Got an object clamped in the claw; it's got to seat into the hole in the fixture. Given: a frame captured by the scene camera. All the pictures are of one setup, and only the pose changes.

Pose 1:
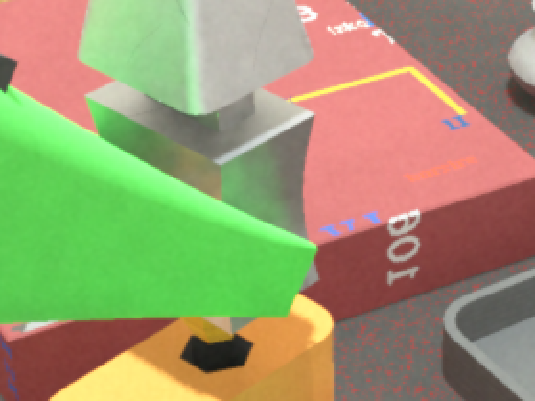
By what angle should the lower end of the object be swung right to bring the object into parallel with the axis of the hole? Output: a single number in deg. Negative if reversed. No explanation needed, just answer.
0
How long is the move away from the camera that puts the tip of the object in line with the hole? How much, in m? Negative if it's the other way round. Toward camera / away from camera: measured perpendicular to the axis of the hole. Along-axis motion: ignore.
0.0000
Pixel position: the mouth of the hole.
[217, 350]
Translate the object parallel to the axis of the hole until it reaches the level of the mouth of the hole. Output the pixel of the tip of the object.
[217, 350]

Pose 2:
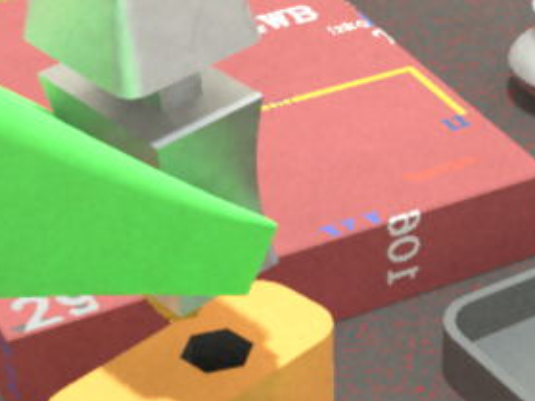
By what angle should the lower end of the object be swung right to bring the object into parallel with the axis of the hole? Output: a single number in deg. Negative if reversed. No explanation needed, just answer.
-2
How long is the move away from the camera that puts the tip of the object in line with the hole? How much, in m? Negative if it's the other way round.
-0.0015
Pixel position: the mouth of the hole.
[217, 350]
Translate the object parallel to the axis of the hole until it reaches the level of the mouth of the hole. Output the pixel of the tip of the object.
[184, 348]

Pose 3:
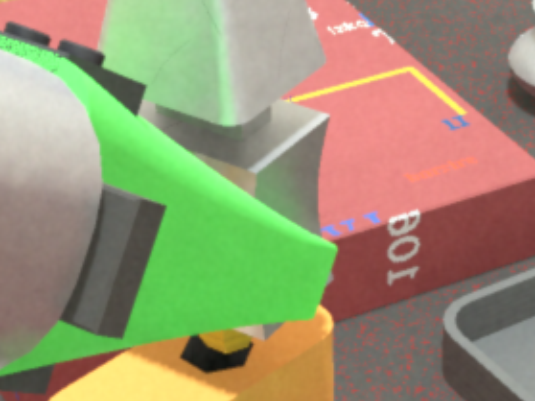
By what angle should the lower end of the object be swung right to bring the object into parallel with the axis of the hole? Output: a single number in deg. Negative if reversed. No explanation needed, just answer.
0
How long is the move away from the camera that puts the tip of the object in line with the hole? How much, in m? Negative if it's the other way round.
0.0004
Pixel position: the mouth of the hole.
[217, 350]
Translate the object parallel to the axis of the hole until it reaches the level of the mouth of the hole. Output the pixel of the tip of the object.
[229, 351]

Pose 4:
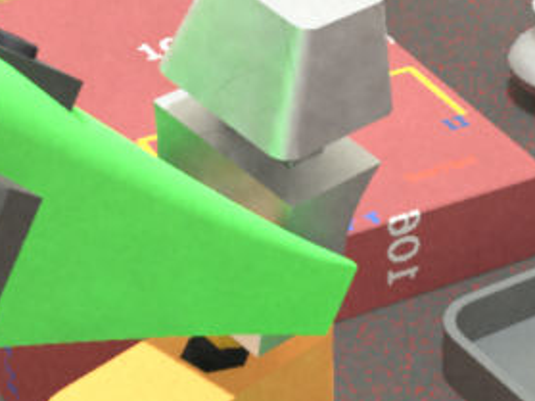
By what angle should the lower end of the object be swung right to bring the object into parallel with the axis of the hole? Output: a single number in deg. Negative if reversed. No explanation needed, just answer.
11
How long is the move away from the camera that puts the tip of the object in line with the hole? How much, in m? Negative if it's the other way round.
-0.0006
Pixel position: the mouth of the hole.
[217, 350]
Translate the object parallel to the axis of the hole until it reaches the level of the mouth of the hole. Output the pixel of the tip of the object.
[226, 347]

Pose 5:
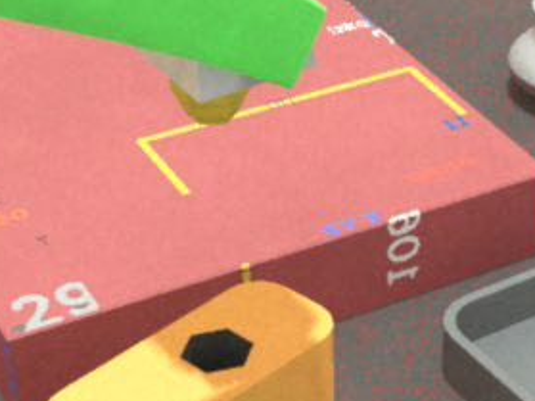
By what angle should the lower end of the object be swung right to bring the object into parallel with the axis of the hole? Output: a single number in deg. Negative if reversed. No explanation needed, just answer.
0
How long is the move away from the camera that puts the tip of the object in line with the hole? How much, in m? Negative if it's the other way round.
-0.0019
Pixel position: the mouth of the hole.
[217, 350]
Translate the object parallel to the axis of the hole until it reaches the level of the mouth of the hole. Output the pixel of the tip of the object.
[227, 343]

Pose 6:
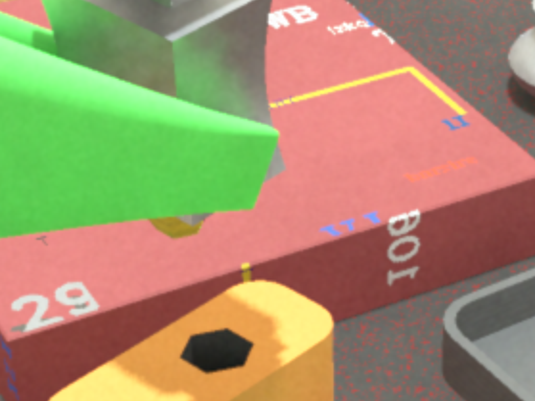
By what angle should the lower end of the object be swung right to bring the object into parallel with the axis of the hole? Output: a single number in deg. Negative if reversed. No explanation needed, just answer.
-2
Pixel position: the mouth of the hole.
[217, 350]
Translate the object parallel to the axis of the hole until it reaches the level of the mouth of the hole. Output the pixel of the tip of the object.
[191, 350]

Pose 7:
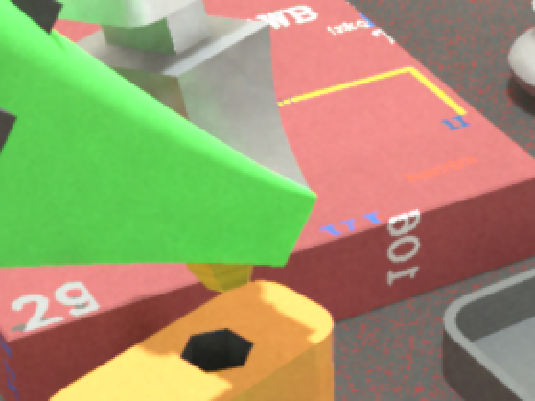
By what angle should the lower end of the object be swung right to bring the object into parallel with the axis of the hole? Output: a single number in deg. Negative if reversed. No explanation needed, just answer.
-11
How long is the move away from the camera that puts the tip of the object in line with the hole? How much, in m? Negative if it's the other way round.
-0.0030
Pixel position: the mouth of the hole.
[217, 350]
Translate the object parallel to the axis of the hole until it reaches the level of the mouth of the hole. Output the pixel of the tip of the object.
[233, 339]

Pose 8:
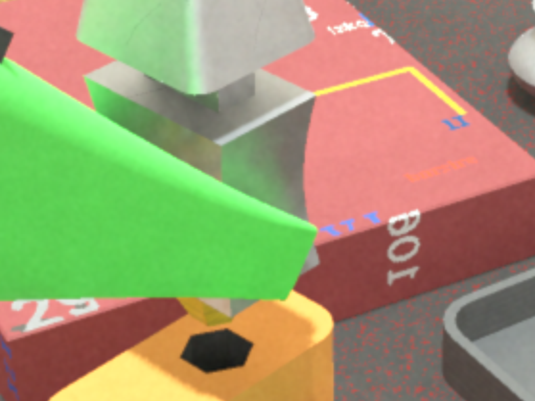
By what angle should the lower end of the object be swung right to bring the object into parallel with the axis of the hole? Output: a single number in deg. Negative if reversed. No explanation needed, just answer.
0
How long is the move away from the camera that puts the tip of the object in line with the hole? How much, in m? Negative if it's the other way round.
0.0001
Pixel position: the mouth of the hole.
[217, 350]
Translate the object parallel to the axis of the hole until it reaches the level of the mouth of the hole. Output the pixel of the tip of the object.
[217, 351]
